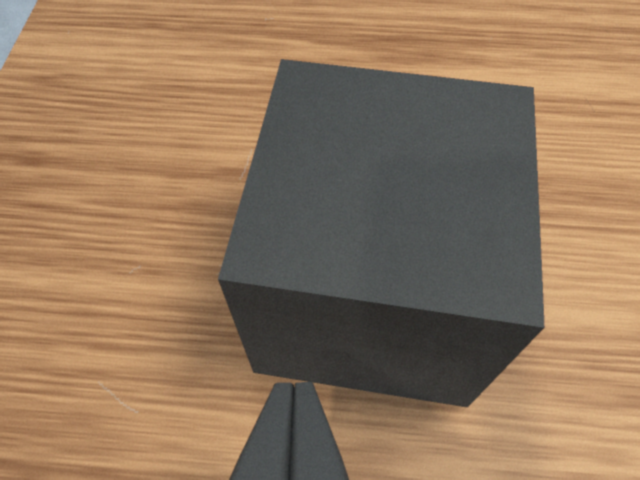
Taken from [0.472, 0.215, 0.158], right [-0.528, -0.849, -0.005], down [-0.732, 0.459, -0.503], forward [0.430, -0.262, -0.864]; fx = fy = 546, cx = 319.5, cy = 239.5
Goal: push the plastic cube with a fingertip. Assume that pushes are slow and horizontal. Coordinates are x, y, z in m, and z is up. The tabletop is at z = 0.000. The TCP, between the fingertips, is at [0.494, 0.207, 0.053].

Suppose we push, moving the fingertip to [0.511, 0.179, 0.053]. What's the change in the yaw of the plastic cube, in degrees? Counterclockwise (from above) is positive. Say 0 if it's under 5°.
0
